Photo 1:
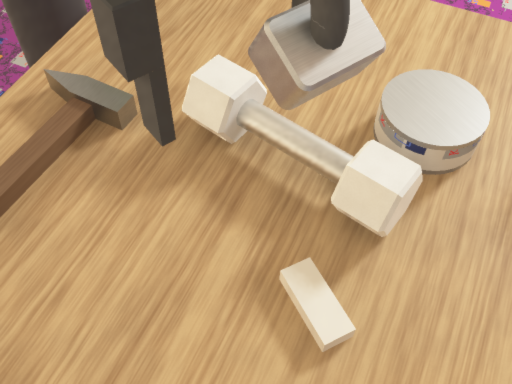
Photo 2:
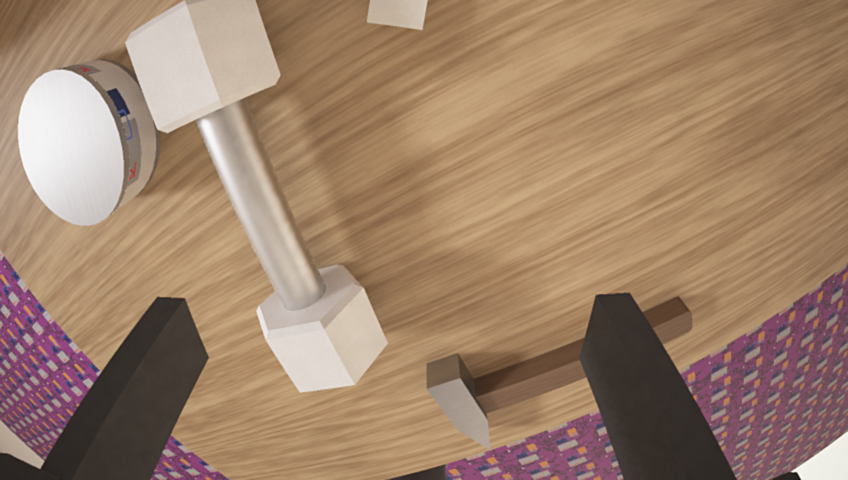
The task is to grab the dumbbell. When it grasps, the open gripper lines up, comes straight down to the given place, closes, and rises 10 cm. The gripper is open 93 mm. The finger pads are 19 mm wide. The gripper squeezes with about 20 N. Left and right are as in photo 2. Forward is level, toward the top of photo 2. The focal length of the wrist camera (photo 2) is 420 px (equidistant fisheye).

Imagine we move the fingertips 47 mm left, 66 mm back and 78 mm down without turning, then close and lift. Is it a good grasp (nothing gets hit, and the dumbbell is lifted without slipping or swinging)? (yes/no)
no

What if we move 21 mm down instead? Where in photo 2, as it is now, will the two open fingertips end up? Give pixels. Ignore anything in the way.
[229, 279] and [561, 274]

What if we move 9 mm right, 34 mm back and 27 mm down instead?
[286, 355] and [564, 351]

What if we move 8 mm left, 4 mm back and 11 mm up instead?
[162, 362] and [563, 369]

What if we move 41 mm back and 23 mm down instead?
[262, 374] and [536, 374]

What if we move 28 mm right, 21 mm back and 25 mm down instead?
[332, 331] and [625, 321]

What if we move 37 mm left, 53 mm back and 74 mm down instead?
[229, 308] and [425, 310]

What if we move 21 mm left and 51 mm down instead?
[208, 231] and [473, 225]
